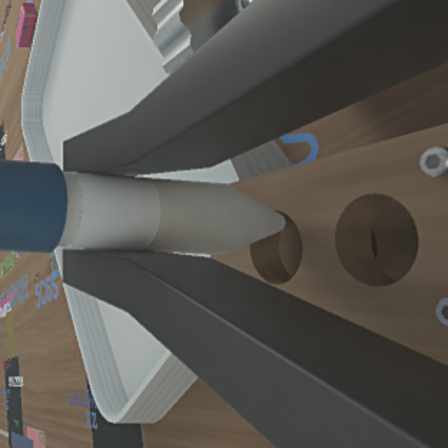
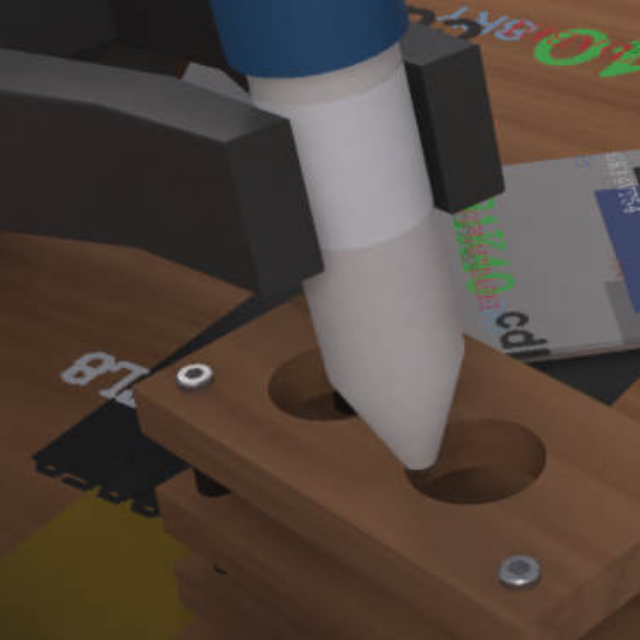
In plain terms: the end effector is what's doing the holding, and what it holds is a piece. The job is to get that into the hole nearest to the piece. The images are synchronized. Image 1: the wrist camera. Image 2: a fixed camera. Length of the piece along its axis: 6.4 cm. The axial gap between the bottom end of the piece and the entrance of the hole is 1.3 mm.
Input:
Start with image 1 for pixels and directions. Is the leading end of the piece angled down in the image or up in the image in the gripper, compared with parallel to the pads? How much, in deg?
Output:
3.3° down
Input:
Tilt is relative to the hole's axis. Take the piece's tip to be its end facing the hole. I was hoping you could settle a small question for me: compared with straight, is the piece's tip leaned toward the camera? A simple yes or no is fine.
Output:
No
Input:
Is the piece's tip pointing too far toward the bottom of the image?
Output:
Yes
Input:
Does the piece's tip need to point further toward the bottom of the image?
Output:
No
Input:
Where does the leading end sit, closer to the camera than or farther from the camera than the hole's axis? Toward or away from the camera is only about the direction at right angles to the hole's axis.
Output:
Closer
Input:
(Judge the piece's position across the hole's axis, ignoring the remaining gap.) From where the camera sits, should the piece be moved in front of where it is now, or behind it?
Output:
behind
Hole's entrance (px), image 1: (274, 247)
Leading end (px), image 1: (278, 222)
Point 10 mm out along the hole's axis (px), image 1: (229, 247)
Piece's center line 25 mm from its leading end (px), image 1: (167, 215)
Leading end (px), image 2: (420, 459)
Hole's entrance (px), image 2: (475, 460)
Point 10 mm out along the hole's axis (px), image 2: (467, 387)
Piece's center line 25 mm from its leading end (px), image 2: (373, 265)
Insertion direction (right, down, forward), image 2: [0.04, 0.80, 0.60]
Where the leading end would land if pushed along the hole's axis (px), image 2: (421, 469)
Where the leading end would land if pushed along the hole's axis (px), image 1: (284, 222)
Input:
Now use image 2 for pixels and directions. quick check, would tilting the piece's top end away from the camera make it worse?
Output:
yes
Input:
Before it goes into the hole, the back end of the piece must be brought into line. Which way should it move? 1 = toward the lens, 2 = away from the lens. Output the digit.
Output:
1
